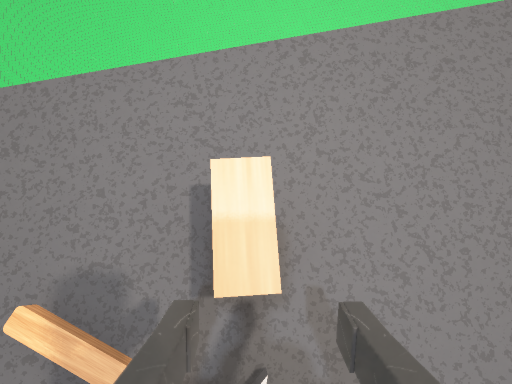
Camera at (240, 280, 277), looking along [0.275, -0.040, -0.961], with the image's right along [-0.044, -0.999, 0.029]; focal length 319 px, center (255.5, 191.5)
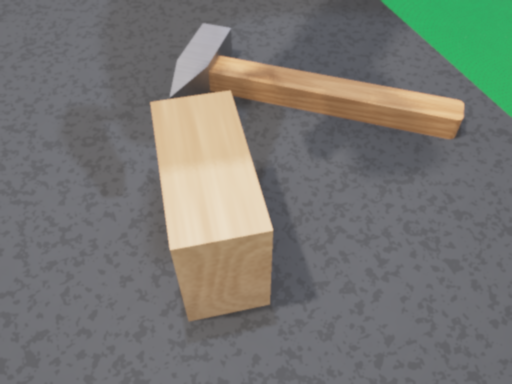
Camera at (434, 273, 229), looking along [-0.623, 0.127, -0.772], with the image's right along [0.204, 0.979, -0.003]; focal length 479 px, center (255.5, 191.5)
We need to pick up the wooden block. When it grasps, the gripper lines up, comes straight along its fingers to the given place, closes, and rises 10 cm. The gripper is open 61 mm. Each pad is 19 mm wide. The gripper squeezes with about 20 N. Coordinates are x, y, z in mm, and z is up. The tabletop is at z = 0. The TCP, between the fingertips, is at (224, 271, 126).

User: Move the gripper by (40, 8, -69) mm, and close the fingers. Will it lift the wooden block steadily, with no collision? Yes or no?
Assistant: Yes

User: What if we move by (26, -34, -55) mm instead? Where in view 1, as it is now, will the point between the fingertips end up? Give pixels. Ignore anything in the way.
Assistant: (313, 265)
